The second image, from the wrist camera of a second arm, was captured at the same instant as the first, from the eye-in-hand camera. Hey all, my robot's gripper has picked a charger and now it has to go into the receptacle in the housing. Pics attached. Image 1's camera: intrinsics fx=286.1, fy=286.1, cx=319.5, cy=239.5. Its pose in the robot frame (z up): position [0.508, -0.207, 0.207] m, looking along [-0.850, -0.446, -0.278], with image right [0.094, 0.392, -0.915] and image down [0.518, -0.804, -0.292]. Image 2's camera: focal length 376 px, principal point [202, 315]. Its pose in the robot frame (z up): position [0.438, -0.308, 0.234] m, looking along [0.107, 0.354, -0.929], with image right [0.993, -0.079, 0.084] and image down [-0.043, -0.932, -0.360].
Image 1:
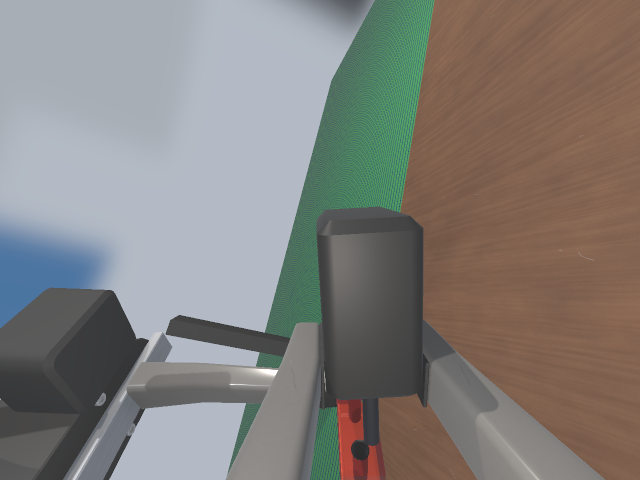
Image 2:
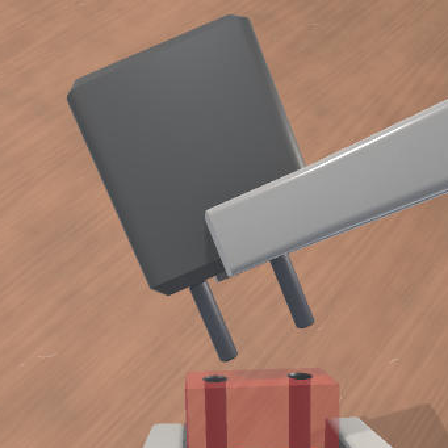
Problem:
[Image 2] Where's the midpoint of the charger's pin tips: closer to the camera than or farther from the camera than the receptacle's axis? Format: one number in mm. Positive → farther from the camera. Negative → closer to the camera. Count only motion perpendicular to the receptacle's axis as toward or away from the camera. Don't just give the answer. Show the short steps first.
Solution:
Image 2: tip at [268, 342], receptacle at [257, 377]
Image 1: tip at [365, 414], receptacle at [356, 416]
Let g be the gap along the axis, d the offset away from image 2's camera, and s the offset to the right in image 2
s ≈ 2.5 mm
In image 2 it looks 7.9 mm out along the axis: 0.96 g + 0.28 d = 7.9
In image 1 it looks 2.8 mm across the axis (right is positive): 1.0 d - 0.09 s = 2.8
Solving: g = 7.3 mm, d = 3.0 mm
=> 3.0
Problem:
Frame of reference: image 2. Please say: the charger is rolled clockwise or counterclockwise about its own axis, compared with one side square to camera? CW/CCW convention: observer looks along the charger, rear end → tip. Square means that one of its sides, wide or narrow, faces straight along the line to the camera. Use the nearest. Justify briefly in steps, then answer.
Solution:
Across its tip, its midline runs from [221, 362] to [314, 322]
Square to the camera, that would run from [221, 360] to [316, 323]
So it's rolled about 8° counterclockwise
=> Counterclockwise
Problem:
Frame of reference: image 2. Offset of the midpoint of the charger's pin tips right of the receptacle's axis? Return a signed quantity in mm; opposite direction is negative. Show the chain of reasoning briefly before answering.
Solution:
Tip at [268, 342], receptacle at [257, 377]
Gap along the axis ≈ 7.4 mm
Pushed straight in, it lands at [268, 373]
Its miss has a component of 10.9 px right
Scale that way ≈ 4.46 px/mm
Offset = 10.9 / 4.46 = 2.4 mm
=> 2.4
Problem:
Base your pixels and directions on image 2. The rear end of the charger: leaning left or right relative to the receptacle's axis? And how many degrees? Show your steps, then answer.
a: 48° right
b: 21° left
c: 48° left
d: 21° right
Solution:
Tip at [268, 342]
50 mm back along its center line: [180, 131]
If it were straight, that would be at [265, 110]
The difference has a component of 84.8 px left
At about 4.68 px/mm, that's 84.8 / 4.68 = 18.1 mm
Its rear end leans asin(18.1 / 50) = 21° that way, so its tip points right
=> b
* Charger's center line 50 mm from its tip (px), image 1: [360, 257]
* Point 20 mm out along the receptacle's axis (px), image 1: [356, 381]
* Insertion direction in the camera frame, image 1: [0.08, 0.85, 0.52]
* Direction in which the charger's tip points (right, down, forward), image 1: [0.06, 0.98, 0.18]
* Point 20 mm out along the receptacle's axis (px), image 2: [256, 287]
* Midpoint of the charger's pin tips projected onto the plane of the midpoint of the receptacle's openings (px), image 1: [365, 426]
